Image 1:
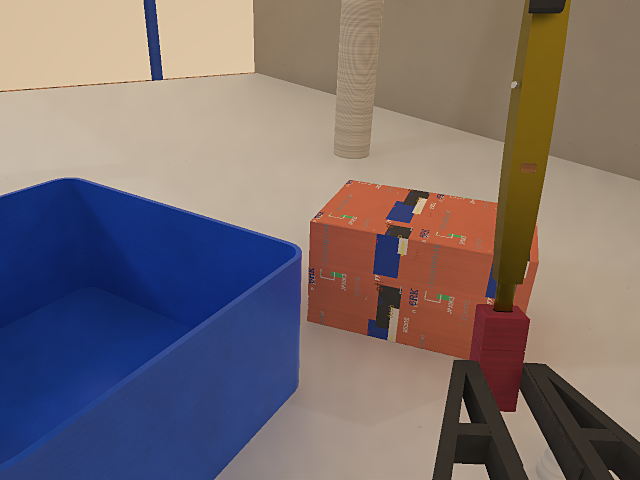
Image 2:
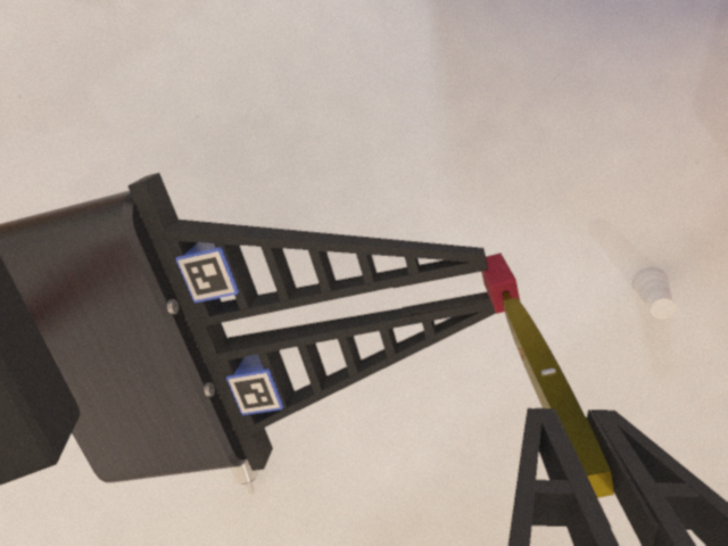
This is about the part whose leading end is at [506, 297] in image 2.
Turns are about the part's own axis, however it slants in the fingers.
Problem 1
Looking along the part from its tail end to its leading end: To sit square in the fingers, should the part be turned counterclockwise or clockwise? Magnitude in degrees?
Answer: clockwise, 17°
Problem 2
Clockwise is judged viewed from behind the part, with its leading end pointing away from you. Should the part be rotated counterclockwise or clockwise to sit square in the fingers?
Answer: clockwise
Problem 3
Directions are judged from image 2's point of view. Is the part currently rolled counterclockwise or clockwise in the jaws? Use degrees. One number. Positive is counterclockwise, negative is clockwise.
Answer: 17
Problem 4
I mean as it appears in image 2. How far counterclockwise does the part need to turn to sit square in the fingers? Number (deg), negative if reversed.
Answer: -17
